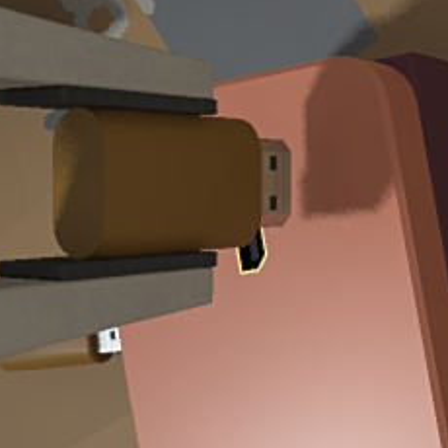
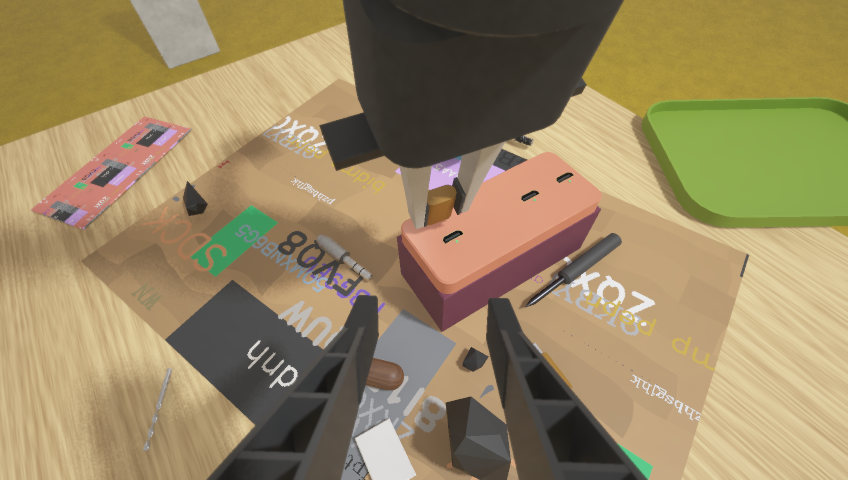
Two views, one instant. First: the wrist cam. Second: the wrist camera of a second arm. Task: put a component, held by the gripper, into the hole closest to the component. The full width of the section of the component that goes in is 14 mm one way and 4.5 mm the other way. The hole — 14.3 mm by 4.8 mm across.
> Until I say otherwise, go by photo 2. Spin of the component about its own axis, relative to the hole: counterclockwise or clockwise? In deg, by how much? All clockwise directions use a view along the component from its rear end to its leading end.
clockwise, 10°
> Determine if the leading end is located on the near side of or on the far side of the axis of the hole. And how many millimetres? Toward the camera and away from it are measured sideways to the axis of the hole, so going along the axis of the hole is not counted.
far side, 5.8 mm
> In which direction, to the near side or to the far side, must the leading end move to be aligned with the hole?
near side
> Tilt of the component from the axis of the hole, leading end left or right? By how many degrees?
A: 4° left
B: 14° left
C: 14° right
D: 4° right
A
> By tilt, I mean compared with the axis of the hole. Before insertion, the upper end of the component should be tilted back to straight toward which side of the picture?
Left
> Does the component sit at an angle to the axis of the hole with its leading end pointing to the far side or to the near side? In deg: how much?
far side, 13°
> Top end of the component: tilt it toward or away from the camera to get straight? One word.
away
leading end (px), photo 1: (281, 183)
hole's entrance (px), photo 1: (247, 228)
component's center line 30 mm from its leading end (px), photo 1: (117, 183)
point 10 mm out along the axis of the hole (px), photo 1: (212, 233)
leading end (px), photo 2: (435, 221)
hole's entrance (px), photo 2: (452, 236)
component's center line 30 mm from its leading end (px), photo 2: (439, 199)
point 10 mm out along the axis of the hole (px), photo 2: (453, 226)
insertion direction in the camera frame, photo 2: [0.02, 0.57, 0.82]
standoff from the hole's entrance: 6.7 mm
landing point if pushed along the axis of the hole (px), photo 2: (434, 228)
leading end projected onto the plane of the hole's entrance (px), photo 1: (302, 181)
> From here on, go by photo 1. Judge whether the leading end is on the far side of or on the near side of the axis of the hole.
near side
